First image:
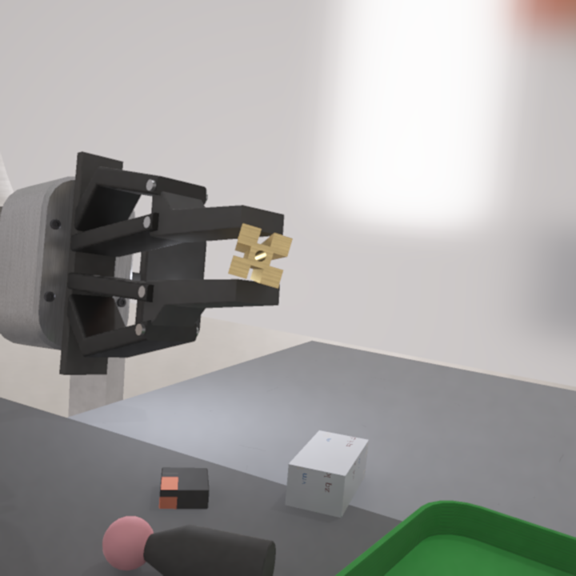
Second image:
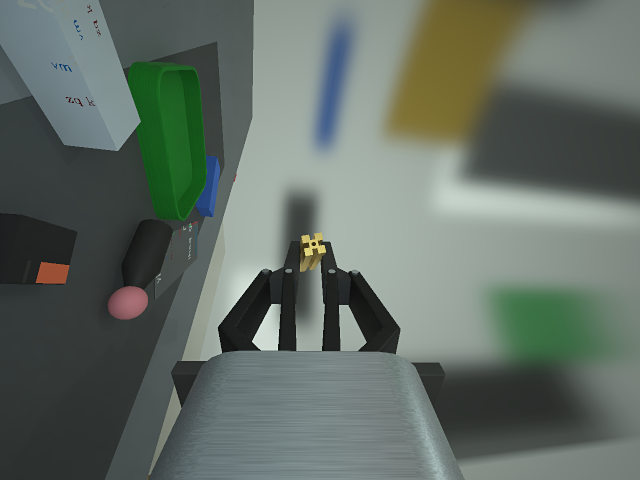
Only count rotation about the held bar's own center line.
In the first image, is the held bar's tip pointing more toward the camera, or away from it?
Toward

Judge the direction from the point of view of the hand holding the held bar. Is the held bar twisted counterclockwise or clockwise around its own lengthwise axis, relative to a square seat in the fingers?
Counterclockwise

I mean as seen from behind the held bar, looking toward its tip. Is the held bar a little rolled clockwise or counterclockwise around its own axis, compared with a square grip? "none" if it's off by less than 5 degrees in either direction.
Counterclockwise
